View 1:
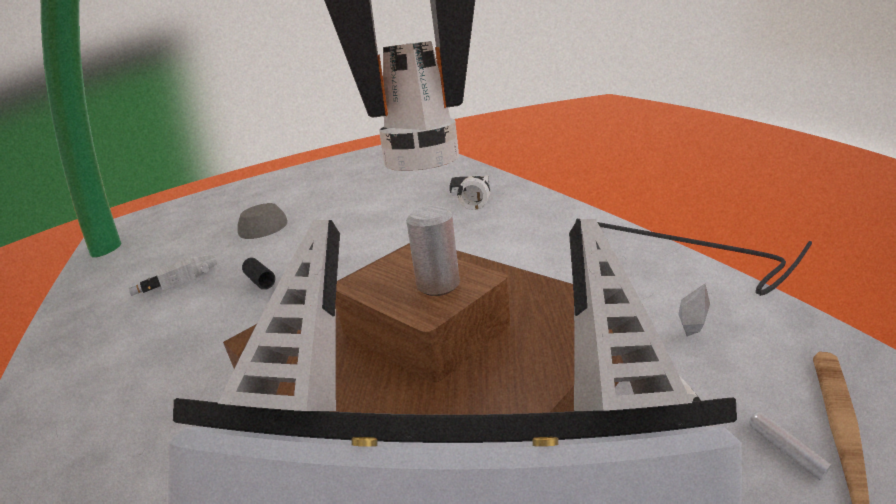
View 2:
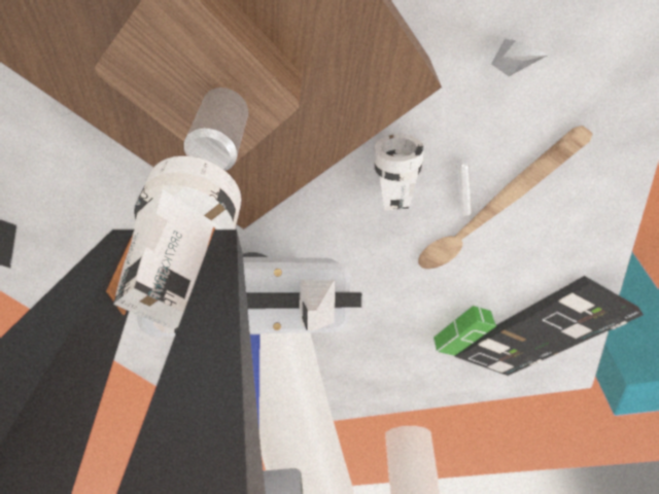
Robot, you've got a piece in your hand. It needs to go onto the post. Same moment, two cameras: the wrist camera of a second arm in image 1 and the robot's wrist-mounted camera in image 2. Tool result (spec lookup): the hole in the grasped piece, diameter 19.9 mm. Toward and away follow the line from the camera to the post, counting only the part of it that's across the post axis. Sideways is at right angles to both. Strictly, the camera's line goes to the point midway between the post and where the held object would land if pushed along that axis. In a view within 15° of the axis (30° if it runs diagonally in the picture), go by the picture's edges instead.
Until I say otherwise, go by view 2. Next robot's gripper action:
It's lined up and straight, so guide it straight on.
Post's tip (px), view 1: [428, 212]
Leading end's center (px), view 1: [421, 160]
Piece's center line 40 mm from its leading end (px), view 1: [408, 55]
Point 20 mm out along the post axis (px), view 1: [422, 163]
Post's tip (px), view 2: [209, 154]
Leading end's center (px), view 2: [195, 193]
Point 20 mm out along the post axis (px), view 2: [196, 190]
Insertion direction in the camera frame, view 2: [0.00, -0.74, 0.68]
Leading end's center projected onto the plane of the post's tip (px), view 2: [209, 154]
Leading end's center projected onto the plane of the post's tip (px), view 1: [428, 212]
